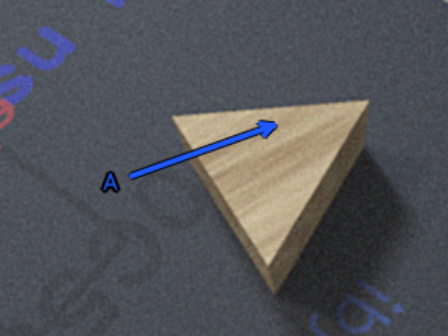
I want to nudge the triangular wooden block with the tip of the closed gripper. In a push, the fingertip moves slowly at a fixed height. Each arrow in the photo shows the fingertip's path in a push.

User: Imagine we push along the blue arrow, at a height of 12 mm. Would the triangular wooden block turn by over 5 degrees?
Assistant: Yes.
